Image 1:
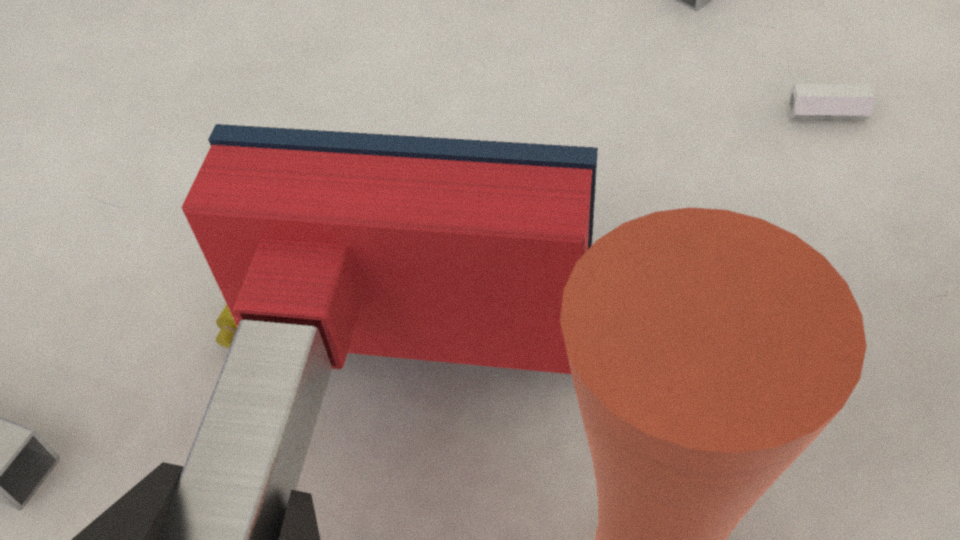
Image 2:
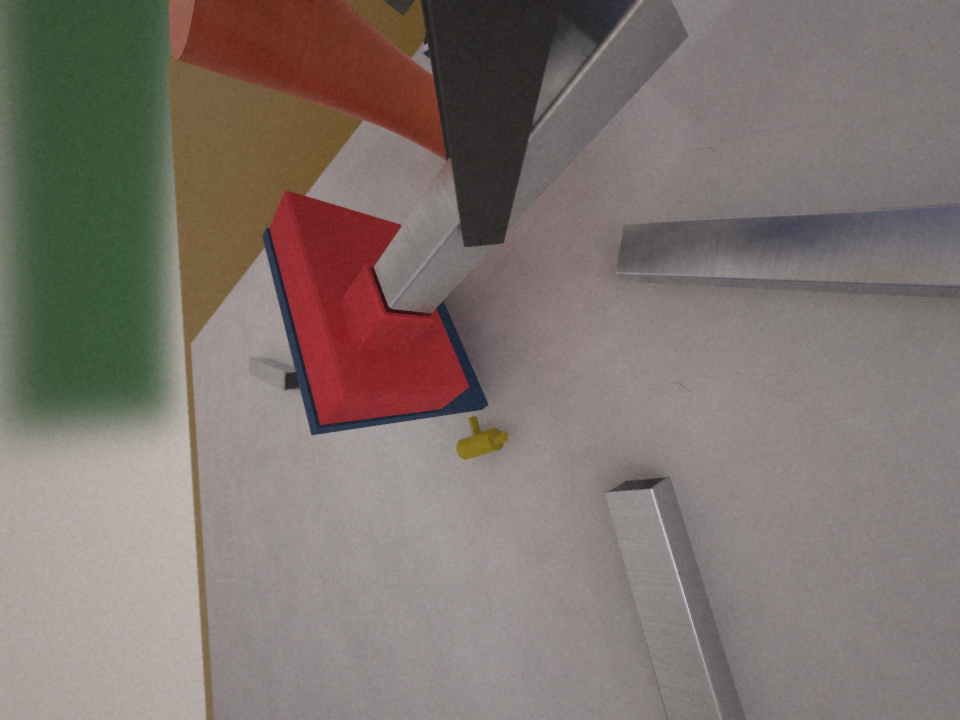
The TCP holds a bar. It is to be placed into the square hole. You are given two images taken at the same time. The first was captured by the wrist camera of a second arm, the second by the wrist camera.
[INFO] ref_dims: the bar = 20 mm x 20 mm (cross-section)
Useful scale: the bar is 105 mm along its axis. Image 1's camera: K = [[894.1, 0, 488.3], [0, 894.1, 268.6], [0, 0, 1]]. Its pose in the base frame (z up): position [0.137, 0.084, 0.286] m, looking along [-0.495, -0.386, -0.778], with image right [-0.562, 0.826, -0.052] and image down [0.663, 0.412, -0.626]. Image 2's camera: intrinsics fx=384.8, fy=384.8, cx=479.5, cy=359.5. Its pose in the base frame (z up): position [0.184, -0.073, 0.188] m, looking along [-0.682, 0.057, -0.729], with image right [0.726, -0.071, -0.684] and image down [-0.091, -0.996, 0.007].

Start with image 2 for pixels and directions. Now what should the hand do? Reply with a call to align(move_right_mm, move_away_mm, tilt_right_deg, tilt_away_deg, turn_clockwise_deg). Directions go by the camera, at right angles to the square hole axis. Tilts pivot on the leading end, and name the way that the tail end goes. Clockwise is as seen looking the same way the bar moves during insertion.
align(0.0, 0.1, 0, 0, 0)
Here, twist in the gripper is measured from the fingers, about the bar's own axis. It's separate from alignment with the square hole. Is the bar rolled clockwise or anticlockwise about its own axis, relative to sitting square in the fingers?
anticlockwise
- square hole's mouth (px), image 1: (289, 340)
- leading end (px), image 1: (287, 346)
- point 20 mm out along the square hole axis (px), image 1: (265, 409)
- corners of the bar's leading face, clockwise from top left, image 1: (238, 319), (317, 326), (333, 371), (259, 364)
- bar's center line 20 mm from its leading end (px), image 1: (263, 416)
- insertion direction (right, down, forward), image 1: [0.14, -0.78, 0.61]
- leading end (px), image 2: (404, 289)
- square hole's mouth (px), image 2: (401, 292)
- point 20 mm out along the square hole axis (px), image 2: (430, 256)
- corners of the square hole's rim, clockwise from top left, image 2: (369, 266), (415, 275), (432, 316), (386, 312)
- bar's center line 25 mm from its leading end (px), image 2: (441, 243)
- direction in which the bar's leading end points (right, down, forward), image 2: [-0.62, 0.52, 0.59]
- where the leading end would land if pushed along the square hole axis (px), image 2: (401, 292)
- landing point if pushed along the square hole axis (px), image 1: (289, 340)
